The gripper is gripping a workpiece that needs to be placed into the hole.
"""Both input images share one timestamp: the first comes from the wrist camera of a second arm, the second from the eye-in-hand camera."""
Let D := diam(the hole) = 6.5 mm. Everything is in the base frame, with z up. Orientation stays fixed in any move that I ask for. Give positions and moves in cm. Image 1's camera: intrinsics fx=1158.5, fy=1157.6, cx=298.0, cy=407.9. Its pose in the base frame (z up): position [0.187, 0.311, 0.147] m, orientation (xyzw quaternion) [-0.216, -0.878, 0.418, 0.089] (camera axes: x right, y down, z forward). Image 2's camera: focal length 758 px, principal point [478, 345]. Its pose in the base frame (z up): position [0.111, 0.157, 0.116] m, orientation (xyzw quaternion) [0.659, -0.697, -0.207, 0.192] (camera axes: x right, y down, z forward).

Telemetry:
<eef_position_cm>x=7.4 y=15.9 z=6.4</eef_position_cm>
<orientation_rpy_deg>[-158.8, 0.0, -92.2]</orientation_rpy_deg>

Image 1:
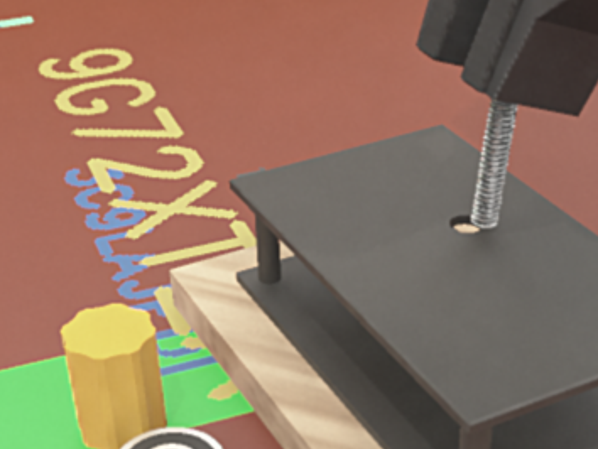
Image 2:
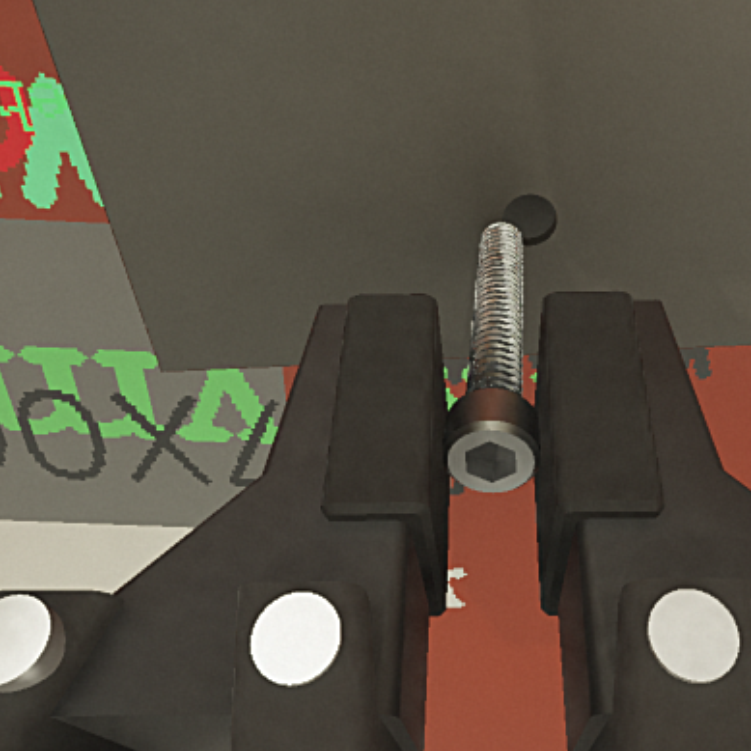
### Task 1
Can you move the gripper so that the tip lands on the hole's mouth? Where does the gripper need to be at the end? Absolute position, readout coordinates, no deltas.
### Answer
x=7.6 y=15.6 z=6.2
